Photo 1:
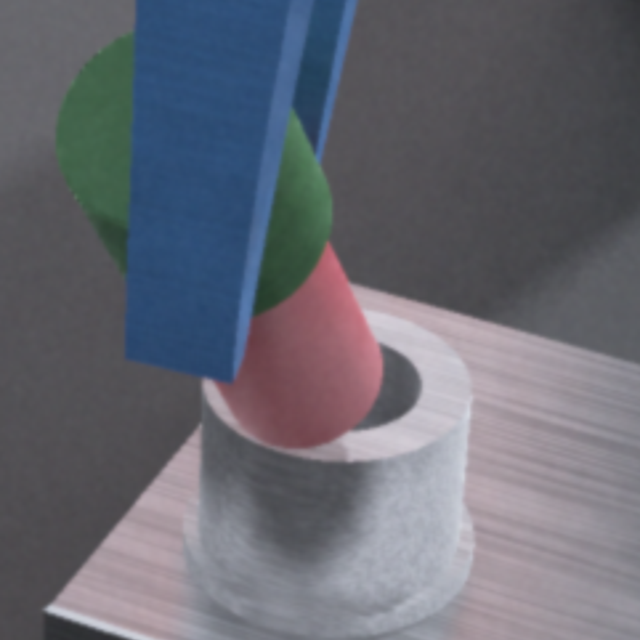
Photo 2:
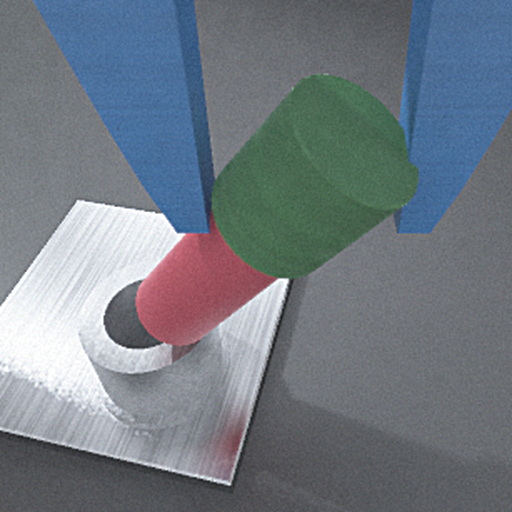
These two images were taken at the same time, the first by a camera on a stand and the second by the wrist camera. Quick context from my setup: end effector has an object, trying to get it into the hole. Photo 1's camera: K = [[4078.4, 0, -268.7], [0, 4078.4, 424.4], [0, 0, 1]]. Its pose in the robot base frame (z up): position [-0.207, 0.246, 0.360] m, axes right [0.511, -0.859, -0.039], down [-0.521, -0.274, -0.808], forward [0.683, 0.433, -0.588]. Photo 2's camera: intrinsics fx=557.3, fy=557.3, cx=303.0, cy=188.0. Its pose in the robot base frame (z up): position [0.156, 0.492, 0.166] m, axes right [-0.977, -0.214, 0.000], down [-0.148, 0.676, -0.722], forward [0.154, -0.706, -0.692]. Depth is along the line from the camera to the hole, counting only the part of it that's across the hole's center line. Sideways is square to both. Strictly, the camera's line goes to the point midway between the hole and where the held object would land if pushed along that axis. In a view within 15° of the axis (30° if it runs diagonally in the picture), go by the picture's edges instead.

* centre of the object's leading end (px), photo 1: x=302, y=374
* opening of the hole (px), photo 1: x=336, y=382
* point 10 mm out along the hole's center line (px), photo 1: x=340, y=321
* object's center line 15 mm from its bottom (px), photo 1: x=278, y=330
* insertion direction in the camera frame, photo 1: [0.04, 0.81, 0.59]
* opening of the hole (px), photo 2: x=146, y=311
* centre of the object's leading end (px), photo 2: x=176, y=305
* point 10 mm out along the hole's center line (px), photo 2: x=139, y=289
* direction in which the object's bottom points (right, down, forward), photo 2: [-0.55, 0.51, 0.66]
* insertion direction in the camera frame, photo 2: [0.00, 0.72, 0.69]
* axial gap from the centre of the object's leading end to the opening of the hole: 7.3 mm
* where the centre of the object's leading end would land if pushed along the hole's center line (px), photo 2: x=180, y=320
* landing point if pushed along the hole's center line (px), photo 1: x=300, y=419

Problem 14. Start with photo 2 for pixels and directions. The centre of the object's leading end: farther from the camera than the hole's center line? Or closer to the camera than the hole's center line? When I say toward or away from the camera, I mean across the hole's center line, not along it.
closer

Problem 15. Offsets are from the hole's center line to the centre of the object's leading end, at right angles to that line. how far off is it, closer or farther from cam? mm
closer, 6.6 mm

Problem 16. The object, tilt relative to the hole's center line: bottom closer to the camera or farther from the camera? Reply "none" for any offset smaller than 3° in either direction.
farther

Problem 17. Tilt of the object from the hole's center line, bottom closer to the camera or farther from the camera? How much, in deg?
22° farther

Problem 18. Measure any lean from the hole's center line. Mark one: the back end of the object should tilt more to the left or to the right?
left

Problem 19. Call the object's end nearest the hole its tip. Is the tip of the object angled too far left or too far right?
Too far left

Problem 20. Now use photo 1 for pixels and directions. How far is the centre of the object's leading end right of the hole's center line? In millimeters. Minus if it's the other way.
-4.6

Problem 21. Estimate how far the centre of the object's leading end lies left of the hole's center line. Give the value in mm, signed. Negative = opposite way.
+4.6
